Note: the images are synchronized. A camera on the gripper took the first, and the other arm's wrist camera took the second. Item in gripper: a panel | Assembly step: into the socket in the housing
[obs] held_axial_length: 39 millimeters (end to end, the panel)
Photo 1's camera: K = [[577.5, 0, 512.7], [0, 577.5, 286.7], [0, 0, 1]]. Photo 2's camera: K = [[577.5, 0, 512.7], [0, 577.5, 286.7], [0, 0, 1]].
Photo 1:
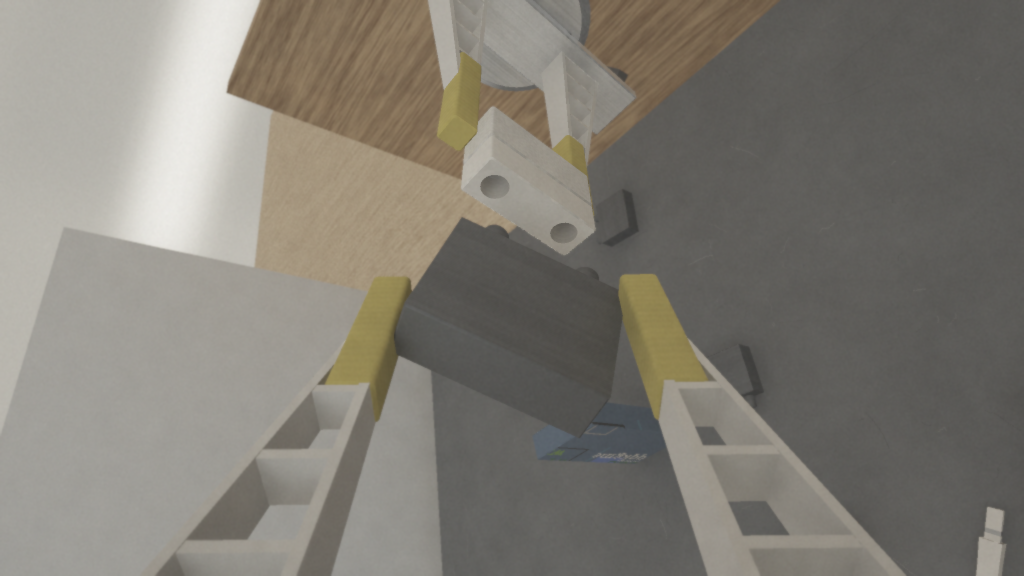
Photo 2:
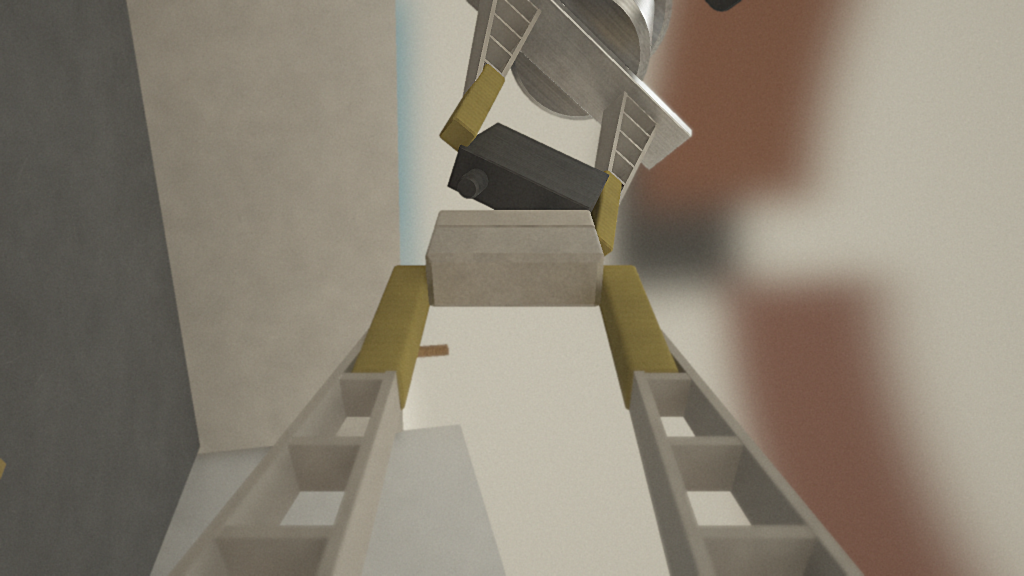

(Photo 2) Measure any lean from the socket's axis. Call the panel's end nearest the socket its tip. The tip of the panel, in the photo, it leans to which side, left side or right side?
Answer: left
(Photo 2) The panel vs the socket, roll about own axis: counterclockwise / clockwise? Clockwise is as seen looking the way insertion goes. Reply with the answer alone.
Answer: counterclockwise
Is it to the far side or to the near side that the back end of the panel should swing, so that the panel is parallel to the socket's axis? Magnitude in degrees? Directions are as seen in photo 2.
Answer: 1 degree to the near side
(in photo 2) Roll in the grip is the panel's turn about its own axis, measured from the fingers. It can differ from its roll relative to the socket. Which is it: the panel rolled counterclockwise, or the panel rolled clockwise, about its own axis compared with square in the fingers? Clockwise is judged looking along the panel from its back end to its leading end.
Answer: clockwise
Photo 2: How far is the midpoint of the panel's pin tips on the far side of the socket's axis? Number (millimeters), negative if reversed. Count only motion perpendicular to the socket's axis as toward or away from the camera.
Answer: -0.6
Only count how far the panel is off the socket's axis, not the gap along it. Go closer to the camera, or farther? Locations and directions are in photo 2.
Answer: Farther.
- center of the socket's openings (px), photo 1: [530, 211]
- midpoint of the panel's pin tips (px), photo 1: [541, 256]
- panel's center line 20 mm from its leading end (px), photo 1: [520, 308]
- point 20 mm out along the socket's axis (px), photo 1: [533, 269]
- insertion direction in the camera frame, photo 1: [-0.01, -0.72, 0.69]
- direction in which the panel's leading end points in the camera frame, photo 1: [0.24, -0.56, 0.79]
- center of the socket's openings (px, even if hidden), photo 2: [514, 233]
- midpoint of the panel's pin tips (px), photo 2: [505, 207]
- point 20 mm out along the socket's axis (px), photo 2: [514, 202]
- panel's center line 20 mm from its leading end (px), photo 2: [528, 184]
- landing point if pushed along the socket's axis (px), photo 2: [505, 231]
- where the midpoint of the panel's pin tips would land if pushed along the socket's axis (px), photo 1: [538, 213]
